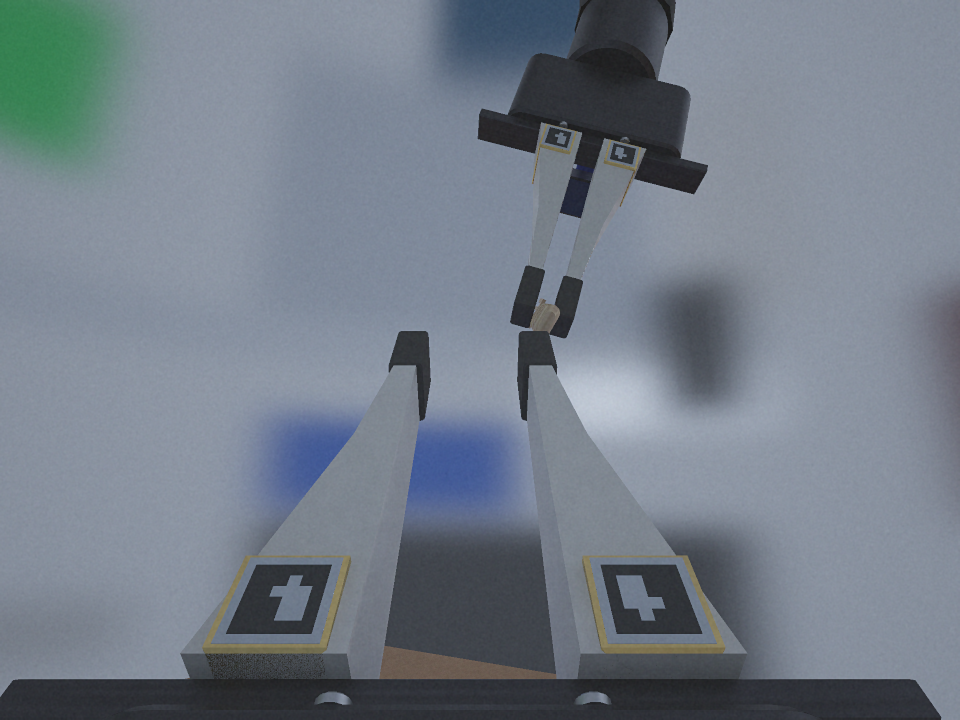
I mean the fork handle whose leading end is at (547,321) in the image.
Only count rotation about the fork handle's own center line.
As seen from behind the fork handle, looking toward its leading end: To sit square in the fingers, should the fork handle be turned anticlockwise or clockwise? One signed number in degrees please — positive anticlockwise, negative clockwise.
-14.2
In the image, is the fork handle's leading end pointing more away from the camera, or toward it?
Toward
